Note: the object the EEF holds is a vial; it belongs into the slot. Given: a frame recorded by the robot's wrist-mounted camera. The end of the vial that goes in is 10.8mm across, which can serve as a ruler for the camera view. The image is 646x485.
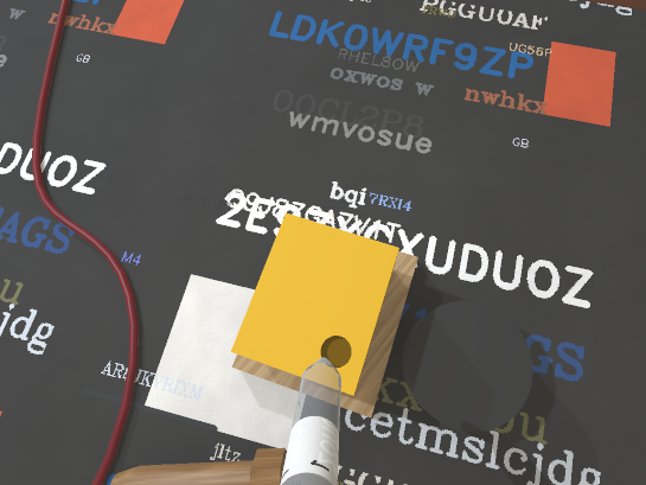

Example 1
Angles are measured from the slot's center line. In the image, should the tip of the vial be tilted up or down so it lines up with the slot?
down

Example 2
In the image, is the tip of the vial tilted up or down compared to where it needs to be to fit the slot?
up

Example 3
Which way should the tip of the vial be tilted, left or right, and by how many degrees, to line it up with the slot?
Right, 2 degrees

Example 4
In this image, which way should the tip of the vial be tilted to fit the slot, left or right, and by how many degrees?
Right, 2 degrees

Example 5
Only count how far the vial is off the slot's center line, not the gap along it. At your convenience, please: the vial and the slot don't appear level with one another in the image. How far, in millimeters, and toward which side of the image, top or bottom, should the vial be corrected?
Toward the top, 3.5 mm

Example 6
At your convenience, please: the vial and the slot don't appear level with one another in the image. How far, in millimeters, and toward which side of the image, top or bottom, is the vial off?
Toward the bottom, 3.5 mm

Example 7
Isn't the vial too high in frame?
No
